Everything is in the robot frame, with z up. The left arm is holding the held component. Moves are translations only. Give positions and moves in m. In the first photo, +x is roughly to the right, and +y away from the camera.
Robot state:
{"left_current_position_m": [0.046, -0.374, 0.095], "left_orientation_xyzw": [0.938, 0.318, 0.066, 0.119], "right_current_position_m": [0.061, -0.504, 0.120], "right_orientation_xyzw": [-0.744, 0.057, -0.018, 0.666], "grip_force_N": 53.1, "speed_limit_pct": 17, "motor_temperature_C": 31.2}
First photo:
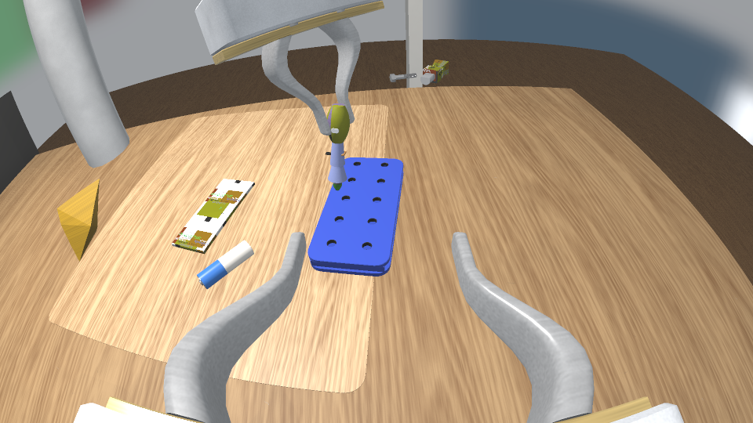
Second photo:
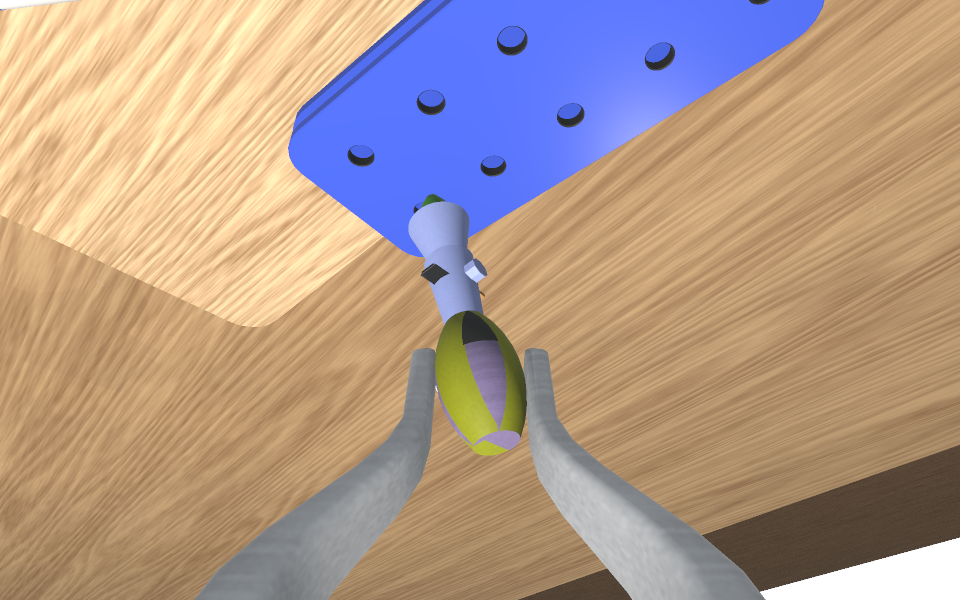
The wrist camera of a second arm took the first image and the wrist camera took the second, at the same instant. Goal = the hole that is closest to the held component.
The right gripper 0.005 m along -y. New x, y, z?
[0.061, -0.509, 0.120]
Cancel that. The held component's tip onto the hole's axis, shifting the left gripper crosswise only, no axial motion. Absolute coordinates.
[0.043, -0.370, 0.095]
